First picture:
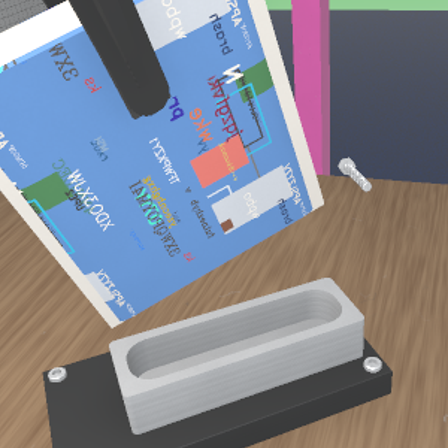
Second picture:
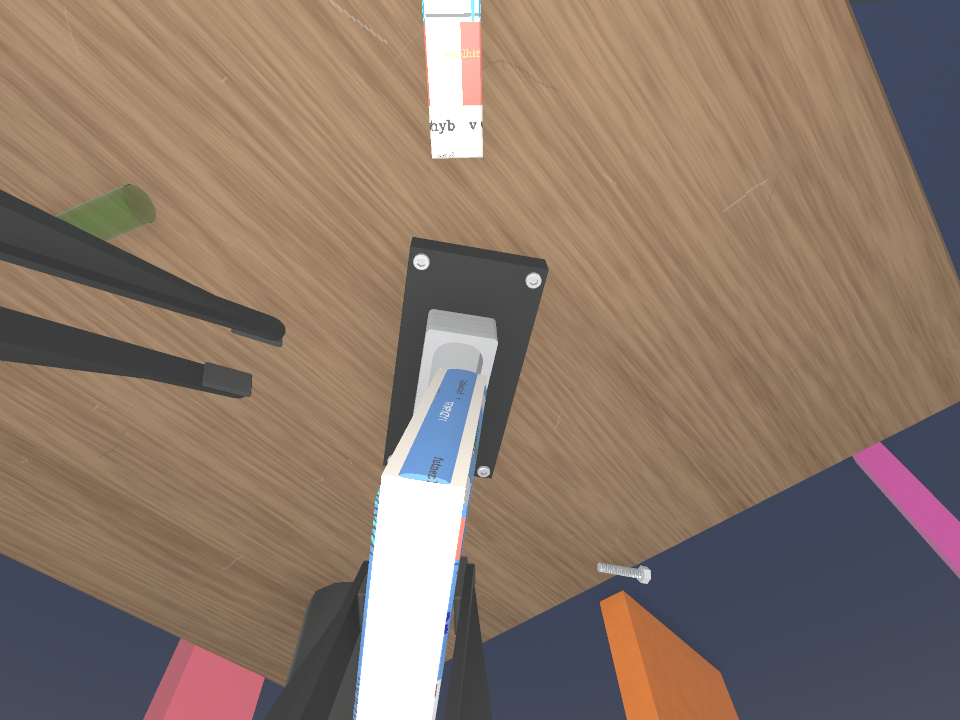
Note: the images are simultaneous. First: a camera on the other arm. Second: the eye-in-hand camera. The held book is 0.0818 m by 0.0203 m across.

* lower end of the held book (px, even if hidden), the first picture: (209,249)
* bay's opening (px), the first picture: (237,330)
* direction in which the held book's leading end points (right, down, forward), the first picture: [0.27, 0.66, 0.70]
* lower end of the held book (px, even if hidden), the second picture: (449,467)
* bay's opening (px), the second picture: (446,420)
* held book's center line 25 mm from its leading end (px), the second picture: (440,499)
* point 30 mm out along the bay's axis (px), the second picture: (444,465)
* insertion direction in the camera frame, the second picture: [-0.02, -0.53, 0.85]
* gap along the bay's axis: 0.038 m
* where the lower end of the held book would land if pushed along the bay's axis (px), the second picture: (451,409)
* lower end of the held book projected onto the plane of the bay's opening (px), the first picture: (220,333)
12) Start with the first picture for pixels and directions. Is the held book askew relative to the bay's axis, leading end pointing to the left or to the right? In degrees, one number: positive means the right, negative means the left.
14.0
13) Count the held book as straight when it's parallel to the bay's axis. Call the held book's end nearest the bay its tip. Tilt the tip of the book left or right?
Left
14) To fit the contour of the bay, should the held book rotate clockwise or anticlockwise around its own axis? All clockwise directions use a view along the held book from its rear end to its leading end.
clockwise
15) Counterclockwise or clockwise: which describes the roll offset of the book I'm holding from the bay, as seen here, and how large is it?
Counterclockwise, 2.9°.
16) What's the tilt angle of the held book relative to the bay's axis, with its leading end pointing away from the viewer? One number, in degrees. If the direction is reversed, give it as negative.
12.5
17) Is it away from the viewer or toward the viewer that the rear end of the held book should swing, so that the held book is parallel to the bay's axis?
away
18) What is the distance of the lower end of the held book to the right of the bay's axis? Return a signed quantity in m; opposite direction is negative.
-0.007
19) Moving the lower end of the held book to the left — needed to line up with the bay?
no
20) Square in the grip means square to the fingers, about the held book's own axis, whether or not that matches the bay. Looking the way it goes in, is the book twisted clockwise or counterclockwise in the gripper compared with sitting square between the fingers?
It's twisted clockwise in the gripper.
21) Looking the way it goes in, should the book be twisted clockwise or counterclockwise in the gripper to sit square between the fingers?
It should be twisted counterclockwise in the gripper.
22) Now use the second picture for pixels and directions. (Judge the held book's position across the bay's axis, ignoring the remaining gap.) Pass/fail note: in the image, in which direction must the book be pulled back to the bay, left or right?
Left
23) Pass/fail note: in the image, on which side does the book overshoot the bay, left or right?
Right
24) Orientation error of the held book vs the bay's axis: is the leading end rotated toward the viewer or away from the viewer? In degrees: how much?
away, 17.7 degrees
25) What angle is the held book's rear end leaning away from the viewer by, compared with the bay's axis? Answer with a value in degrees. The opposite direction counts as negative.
-17.7
